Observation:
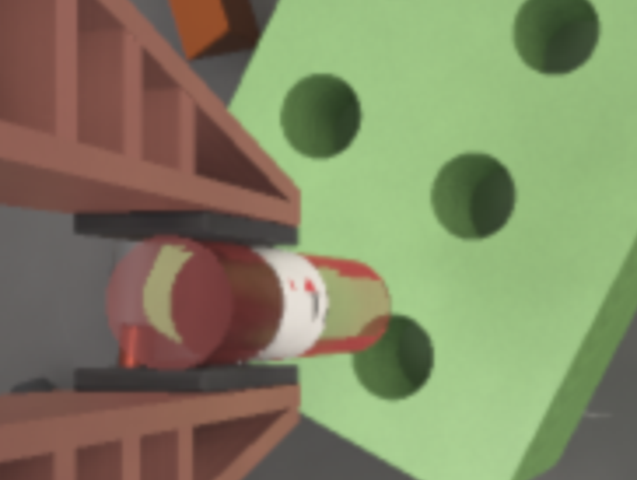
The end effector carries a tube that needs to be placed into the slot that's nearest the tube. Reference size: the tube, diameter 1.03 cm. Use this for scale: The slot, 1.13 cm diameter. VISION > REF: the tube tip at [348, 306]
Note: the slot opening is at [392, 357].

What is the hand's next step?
Tilt the tube's back end 2 deg farther from the camera, pivoting on its leading end. Move the tube 6.2 mm down in the image and 3.8 mm farther from the camera. Then push it straight in.

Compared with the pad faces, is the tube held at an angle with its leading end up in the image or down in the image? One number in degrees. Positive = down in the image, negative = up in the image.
-1

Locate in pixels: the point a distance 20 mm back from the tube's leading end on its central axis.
[275, 305]

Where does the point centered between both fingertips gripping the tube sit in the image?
[241, 305]

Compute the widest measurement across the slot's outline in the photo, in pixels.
87

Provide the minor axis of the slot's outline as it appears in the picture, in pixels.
82

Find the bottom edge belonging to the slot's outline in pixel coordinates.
[393, 400]

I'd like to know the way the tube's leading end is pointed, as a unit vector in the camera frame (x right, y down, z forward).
[0.14, -0.02, 0.99]

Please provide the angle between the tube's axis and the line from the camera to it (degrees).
19

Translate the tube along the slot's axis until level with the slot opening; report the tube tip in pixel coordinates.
[419, 308]

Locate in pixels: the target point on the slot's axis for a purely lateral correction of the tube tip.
[317, 363]

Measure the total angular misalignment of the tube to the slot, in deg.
2
